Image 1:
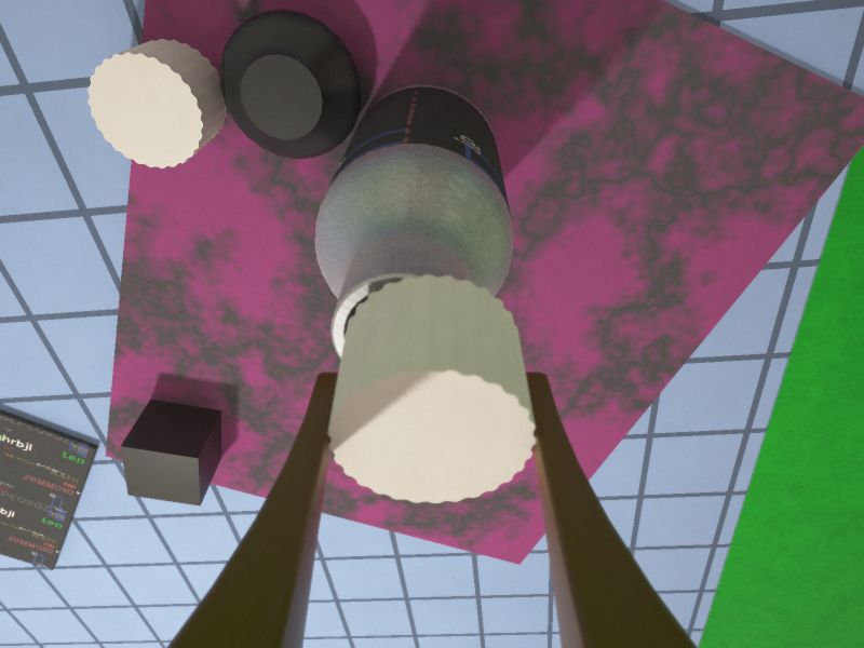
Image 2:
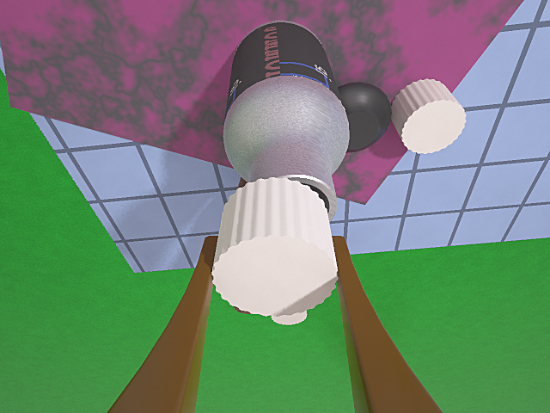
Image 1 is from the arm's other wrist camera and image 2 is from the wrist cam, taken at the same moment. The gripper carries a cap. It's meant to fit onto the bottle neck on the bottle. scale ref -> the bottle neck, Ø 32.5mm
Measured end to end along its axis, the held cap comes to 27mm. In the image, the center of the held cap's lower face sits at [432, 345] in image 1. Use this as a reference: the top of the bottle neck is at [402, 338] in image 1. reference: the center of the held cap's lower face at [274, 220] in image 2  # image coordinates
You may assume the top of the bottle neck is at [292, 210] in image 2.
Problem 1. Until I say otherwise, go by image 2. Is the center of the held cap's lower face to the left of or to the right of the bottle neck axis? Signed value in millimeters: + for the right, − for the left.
-6.7
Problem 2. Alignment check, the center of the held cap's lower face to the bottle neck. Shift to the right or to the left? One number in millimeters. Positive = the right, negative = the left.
6.7
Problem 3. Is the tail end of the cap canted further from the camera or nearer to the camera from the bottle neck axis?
Nearer
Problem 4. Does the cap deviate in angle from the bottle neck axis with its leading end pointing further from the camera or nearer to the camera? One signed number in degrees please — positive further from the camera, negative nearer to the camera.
5
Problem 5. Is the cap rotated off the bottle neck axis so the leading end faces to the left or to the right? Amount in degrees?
Right, 1°
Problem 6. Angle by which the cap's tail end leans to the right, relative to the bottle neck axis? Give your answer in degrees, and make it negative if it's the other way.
-1
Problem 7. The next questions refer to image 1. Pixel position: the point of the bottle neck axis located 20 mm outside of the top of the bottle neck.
[395, 398]
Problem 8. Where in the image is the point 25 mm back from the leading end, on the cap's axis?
[432, 436]
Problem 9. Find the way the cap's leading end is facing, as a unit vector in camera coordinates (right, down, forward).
[0.00, -0.64, 0.77]
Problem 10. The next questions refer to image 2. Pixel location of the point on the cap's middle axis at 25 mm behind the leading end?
[274, 275]
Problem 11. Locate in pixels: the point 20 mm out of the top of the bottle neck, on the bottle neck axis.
[297, 254]
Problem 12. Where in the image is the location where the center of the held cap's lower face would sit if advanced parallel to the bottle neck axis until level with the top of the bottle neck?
[274, 212]
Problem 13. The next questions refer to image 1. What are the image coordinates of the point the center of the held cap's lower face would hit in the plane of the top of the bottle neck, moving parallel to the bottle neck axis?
[432, 335]
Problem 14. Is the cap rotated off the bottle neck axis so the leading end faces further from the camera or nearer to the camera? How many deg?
Nearer, 5°
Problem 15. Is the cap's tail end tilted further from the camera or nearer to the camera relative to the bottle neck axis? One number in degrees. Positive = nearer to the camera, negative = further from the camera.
-5
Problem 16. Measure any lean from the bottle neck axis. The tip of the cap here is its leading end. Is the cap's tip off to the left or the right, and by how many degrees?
The left, 2°
